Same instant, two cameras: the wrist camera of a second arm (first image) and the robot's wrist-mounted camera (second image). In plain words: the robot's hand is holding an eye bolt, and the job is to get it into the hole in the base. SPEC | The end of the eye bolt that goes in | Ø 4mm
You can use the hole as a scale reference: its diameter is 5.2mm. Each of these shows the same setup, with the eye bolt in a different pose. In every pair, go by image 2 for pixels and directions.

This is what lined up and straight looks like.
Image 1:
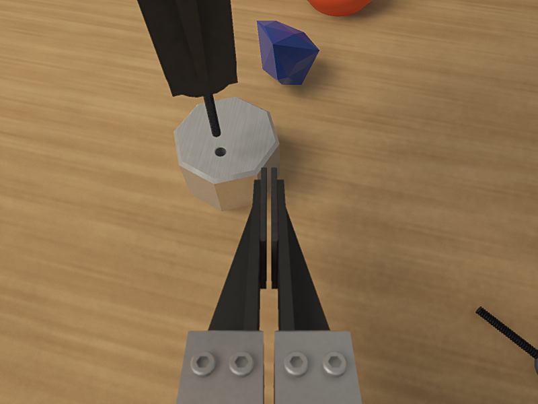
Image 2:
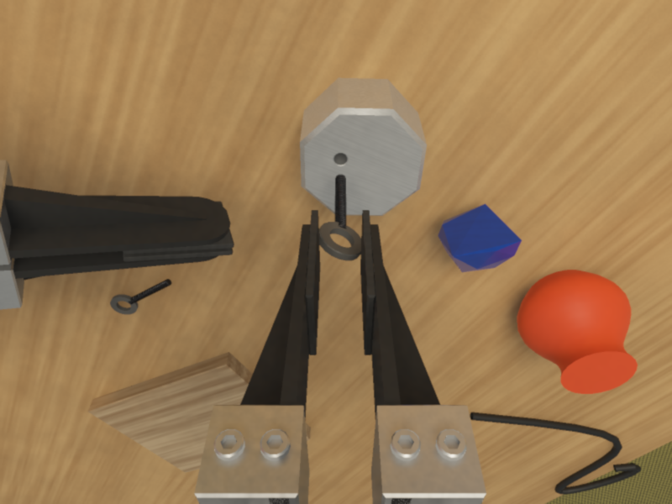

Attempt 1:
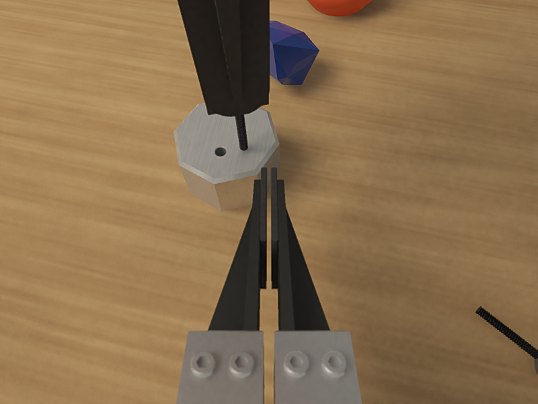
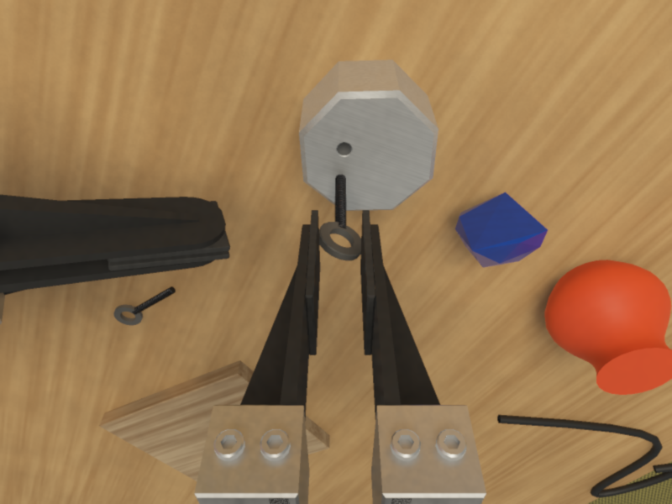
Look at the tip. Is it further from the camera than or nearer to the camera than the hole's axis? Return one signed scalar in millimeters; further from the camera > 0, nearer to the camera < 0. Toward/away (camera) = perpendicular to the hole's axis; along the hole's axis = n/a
10.9
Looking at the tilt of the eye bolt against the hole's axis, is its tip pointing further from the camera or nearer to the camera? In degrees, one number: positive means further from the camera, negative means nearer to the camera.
0
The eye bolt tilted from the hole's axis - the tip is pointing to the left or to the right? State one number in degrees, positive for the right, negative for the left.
0

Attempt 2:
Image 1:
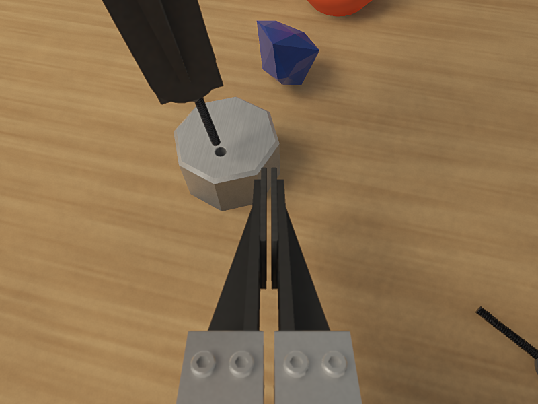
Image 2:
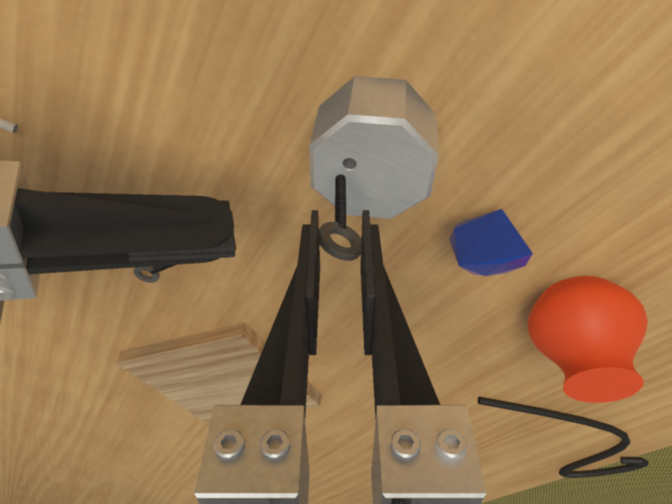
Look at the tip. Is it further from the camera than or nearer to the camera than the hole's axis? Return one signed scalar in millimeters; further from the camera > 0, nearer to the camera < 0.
-0.8
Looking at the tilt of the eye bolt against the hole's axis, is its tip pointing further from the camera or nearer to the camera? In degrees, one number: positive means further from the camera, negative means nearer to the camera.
7
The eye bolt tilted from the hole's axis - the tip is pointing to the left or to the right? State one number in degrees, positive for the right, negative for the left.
-5

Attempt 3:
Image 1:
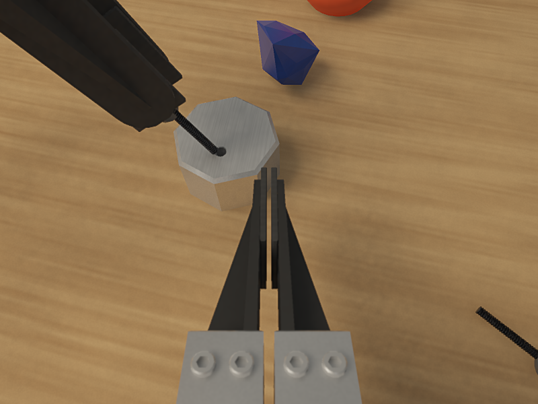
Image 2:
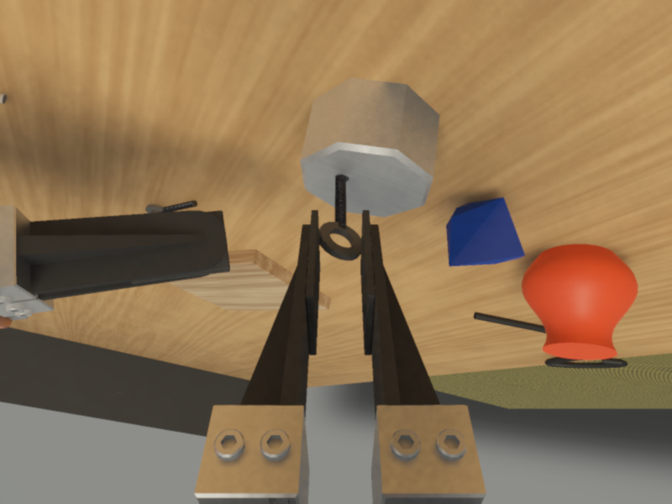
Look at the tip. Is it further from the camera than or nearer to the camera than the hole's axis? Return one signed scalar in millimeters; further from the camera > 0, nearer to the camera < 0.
-2.4
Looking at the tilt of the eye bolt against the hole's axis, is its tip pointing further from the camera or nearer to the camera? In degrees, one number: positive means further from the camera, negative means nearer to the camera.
27
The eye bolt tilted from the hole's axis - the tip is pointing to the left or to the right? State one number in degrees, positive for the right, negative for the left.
-6

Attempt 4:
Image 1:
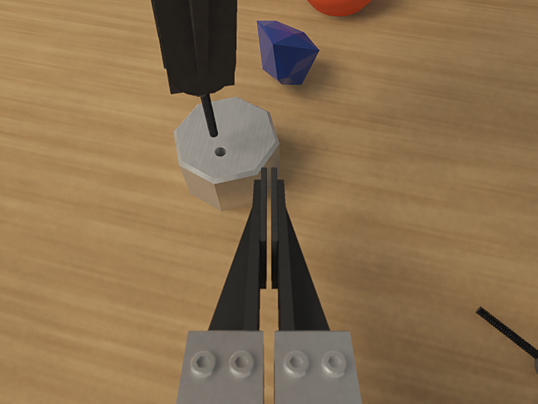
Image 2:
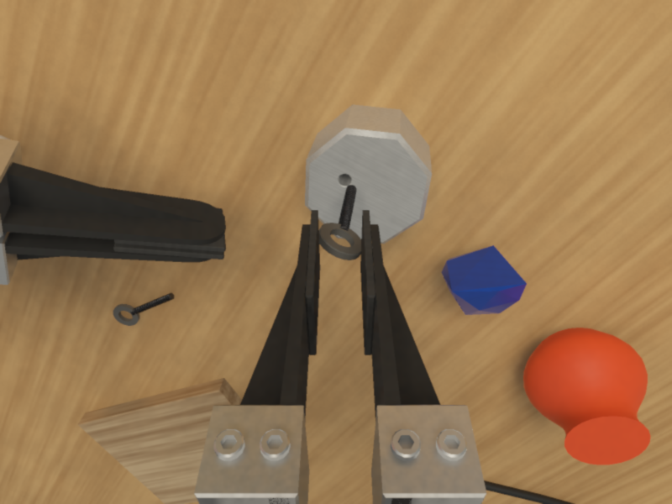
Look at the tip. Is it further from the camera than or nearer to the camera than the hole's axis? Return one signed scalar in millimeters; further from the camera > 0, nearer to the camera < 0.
-1.6
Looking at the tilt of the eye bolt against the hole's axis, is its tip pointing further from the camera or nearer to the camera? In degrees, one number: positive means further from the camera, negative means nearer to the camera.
0
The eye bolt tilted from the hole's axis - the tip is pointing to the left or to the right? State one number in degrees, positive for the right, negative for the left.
0

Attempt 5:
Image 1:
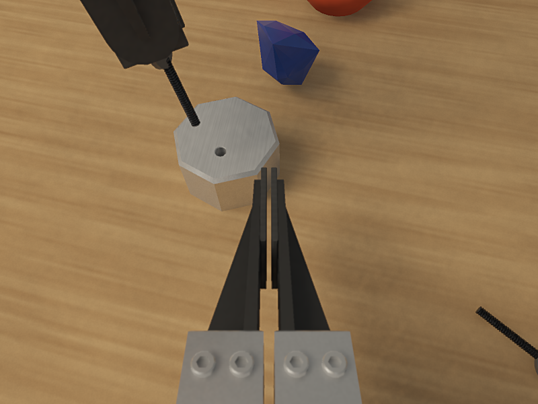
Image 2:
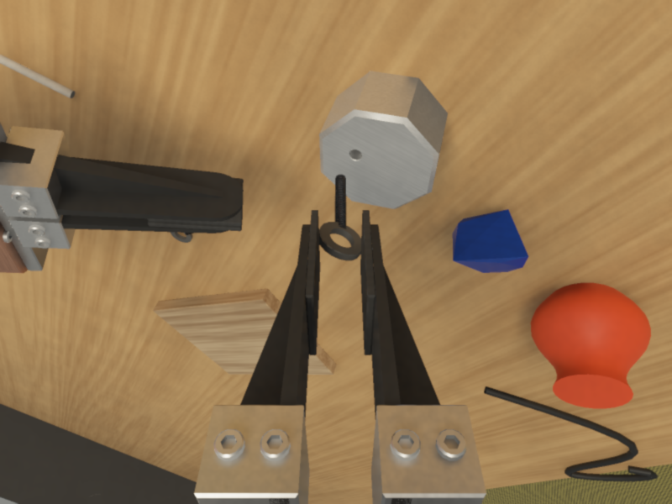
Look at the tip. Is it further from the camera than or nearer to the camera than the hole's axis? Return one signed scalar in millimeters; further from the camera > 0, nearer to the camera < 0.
-7.1
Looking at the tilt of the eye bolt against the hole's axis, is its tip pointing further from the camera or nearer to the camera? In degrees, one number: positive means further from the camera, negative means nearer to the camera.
14
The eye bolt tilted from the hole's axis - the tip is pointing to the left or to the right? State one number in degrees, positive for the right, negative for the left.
-12
